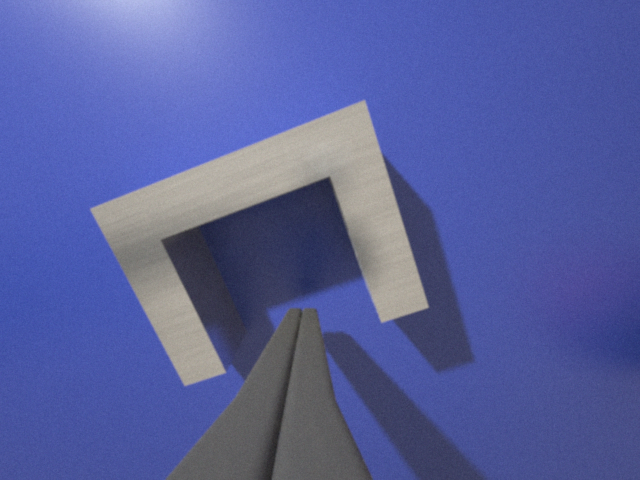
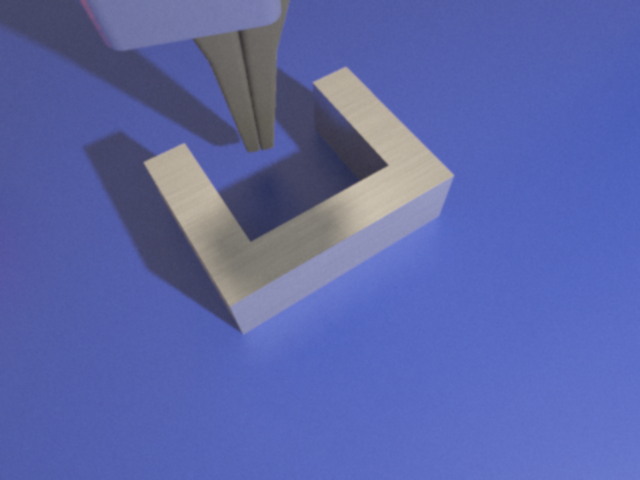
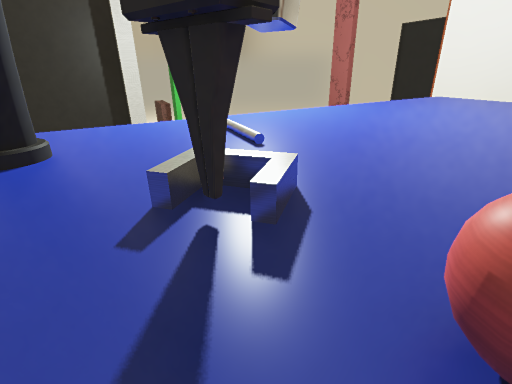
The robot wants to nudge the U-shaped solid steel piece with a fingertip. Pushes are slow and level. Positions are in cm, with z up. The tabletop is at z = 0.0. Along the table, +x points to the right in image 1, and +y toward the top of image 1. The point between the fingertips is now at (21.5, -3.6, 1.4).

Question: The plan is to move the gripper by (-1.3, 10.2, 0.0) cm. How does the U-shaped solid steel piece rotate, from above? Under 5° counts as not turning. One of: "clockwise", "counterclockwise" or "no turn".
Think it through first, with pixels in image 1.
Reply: The push goes from (302, 314) to (266, 76).
In image 1, it goes mostly up.
The center of mass is at (264, 230).
The push's line passes right of the center of mass.
Pushing up, right of the center of mass, turns it counterclockwise.
Answer: counterclockwise

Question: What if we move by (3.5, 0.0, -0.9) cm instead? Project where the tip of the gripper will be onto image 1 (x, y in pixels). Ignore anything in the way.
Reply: (375, 307)

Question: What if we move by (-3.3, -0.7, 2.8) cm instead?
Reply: (208, 365)
